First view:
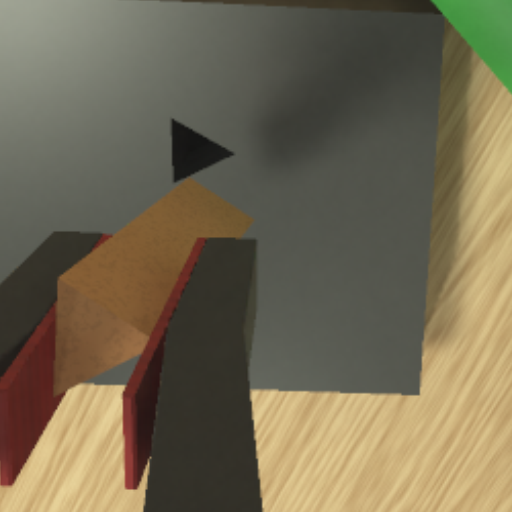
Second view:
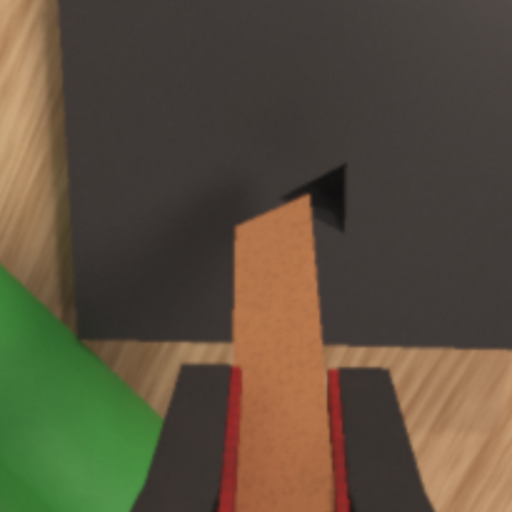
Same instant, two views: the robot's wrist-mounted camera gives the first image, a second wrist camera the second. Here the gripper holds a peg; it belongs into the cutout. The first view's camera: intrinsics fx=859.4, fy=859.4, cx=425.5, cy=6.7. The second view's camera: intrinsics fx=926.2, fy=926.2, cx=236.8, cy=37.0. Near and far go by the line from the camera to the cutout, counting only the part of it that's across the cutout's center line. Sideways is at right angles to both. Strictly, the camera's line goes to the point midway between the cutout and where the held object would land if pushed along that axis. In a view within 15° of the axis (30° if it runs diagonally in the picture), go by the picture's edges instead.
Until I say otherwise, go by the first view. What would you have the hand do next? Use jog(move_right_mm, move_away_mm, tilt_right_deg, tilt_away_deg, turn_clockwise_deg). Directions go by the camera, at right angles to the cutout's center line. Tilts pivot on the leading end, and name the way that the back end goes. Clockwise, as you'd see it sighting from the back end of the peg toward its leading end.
jog(-8.2, 0.0, 8, 14, 0)
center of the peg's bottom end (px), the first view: [209, 217]
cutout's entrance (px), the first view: [193, 152]
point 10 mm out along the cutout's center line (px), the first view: [180, 175]
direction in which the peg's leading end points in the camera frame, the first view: [0.00, -0.02, 1.00]
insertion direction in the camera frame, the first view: [-0.02, -0.30, 0.95]
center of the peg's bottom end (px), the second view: [284, 226]
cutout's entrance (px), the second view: [323, 198]
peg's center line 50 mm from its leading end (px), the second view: [296, 498]
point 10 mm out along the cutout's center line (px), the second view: [325, 221]
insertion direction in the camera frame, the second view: [0.05, -0.25, 0.97]
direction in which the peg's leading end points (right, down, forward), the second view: [0.01, -0.51, 0.86]
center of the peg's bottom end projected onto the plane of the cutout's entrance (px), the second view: [284, 182]
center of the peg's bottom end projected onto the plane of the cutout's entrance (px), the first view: [230, 167]
